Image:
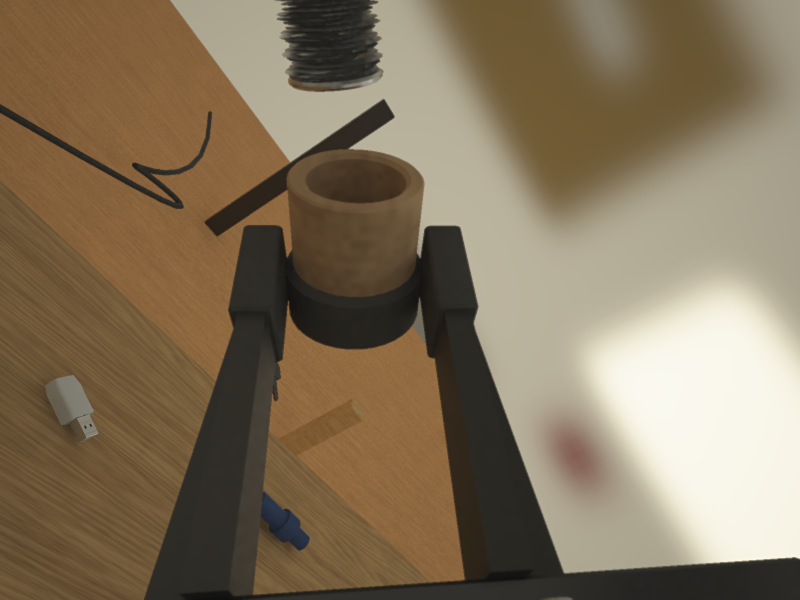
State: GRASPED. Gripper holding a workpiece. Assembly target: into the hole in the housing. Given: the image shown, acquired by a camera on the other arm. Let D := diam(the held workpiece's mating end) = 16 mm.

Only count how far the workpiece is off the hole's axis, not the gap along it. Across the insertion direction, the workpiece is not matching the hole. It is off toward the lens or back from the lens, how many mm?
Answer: Back from the lens, 8.0 mm.
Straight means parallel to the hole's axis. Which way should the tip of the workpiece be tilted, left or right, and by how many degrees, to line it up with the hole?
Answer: Left, 7 degrees
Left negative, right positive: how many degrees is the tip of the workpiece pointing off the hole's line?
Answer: 7°
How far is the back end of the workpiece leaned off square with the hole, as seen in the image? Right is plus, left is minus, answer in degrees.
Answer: -7°
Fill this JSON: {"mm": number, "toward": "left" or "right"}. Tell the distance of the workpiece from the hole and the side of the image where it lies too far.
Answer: {"mm": 3.4, "toward": "left"}
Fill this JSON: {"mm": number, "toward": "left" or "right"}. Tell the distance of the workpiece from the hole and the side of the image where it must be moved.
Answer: {"mm": 3.4, "toward": "right"}
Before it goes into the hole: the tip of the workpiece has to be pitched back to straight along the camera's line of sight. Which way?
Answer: Away from the lens
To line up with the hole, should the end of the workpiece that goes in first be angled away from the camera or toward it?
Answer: away
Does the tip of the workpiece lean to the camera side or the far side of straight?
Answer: It leans to the camera side, by 5°.
